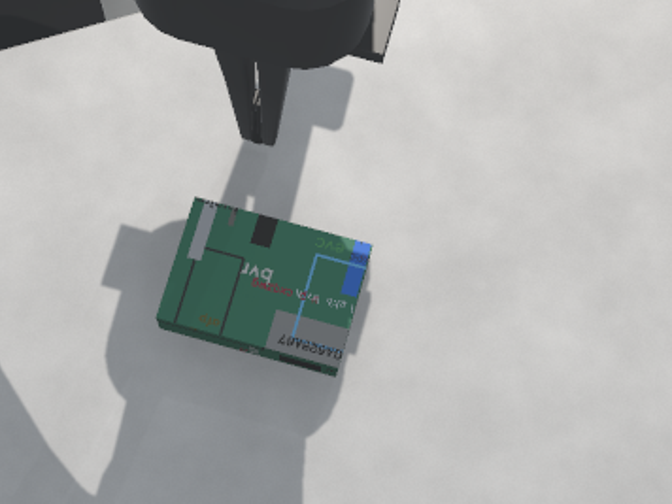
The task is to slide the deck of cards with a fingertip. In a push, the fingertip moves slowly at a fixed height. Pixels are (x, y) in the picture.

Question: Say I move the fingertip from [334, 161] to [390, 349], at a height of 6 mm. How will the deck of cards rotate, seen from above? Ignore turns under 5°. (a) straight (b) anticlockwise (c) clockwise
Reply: c
